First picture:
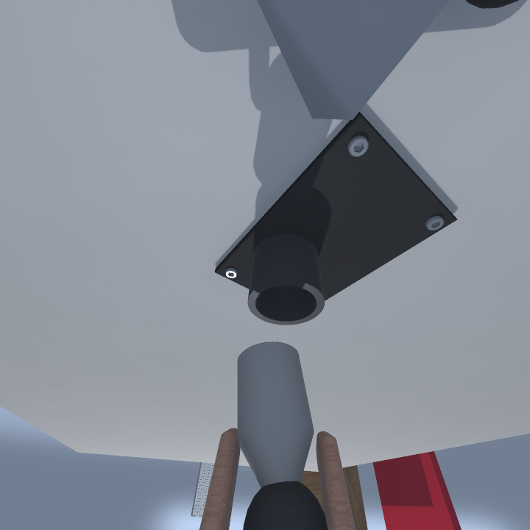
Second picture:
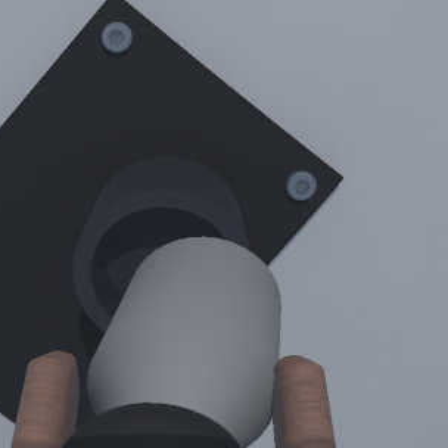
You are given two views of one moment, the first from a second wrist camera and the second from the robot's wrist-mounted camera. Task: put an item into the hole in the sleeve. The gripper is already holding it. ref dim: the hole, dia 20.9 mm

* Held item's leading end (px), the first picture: [268, 357]
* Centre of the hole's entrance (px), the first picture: [285, 305]
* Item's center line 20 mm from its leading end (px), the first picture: [276, 436]
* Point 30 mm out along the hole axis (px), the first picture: [287, 402]
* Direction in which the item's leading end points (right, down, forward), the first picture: [-0.10, -0.65, 0.76]
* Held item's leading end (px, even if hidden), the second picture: [204, 302]
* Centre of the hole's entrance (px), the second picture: [163, 274]
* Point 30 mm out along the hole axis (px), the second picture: [155, 372]
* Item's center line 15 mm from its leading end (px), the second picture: [187, 367]
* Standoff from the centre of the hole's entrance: 17 mm
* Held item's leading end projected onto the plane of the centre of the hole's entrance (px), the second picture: [201, 256]
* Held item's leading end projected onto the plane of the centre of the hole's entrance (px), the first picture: [270, 309]
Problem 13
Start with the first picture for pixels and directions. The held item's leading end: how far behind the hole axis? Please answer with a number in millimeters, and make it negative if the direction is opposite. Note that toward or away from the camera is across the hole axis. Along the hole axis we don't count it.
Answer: +3
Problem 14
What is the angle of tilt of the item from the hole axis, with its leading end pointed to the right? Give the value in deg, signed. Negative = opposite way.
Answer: -8
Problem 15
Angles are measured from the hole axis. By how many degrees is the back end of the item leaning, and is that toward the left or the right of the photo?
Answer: 8°, toward the right.
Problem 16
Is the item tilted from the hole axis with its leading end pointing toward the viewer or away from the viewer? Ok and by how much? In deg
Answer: 5° away
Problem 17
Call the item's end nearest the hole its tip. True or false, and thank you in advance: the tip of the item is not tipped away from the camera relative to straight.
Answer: False
